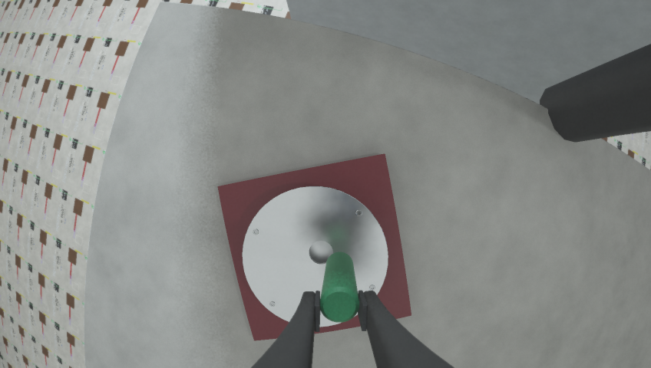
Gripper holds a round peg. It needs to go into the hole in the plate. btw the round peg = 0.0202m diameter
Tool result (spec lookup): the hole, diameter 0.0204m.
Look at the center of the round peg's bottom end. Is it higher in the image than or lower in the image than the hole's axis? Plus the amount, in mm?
Lower, 2.1 mm
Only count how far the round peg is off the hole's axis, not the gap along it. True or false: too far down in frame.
True
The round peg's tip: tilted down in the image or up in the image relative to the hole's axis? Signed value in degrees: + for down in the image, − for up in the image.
0
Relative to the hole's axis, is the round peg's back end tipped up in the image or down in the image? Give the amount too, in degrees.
0 deg
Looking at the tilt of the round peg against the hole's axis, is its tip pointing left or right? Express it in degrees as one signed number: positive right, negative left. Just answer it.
+1
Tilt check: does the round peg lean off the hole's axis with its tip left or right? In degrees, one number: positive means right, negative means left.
+1
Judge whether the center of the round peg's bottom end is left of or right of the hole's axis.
Right
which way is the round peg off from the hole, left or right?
right
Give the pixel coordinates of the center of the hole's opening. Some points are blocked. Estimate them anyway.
(321, 252)
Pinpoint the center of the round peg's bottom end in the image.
(339, 264)
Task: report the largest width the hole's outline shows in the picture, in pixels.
24 px
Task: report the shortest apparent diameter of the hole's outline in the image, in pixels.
23 px
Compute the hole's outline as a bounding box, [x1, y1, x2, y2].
[308, 240, 333, 264]
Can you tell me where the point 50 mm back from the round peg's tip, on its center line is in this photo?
(339, 285)
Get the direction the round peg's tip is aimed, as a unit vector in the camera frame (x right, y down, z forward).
[0.04, -0.01, 1.00]
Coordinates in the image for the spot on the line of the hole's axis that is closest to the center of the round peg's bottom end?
(319, 261)
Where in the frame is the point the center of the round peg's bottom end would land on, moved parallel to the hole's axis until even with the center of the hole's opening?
(339, 255)
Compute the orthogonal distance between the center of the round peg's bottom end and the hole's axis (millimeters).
15.4 mm
